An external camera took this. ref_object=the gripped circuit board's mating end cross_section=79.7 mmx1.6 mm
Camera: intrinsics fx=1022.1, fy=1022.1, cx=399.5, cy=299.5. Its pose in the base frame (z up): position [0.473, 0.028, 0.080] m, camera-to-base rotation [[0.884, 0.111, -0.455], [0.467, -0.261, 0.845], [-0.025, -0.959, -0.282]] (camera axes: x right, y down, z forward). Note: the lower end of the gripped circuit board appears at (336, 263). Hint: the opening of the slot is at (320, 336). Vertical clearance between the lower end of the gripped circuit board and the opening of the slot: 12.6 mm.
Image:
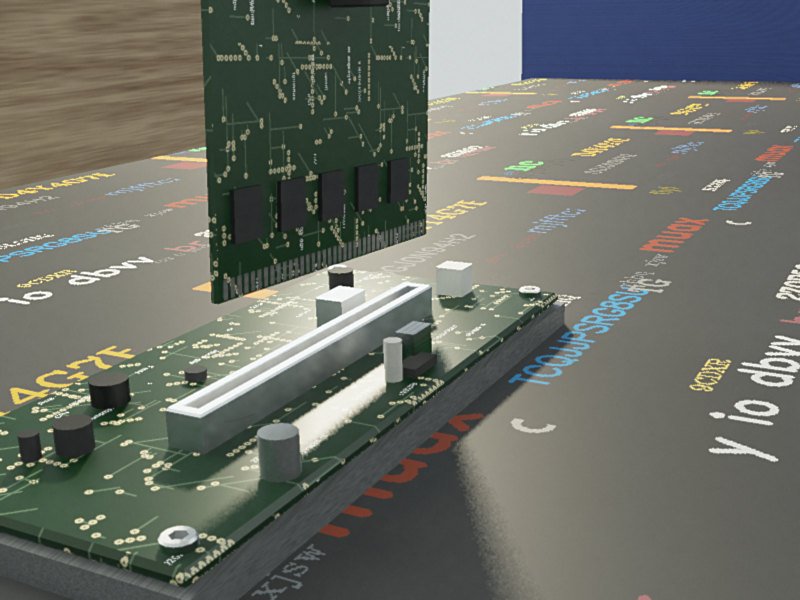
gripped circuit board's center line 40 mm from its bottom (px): (335, 63)
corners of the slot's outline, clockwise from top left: (185, 404), (406, 285), (418, 286), (200, 407)
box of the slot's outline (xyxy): [185, 285, 418, 407]
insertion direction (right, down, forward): [0.03, 0.96, 0.28]
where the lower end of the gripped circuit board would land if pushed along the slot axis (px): (338, 322)
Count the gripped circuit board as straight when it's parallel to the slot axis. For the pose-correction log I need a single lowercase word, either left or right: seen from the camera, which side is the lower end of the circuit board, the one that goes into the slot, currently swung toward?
left
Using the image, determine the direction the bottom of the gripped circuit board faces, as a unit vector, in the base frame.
[-0.01, -0.06, -1.00]
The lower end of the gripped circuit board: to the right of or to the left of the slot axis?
right
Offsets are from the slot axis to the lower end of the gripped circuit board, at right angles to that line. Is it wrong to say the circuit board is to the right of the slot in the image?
No
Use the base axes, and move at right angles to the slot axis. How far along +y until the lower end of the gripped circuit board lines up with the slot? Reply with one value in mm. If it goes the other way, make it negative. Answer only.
-9.3
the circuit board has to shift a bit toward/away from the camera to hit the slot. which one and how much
toward, 8.6 mm
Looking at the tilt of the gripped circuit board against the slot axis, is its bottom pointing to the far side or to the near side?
near side
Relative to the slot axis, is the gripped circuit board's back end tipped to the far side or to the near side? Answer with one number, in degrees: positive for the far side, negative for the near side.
3
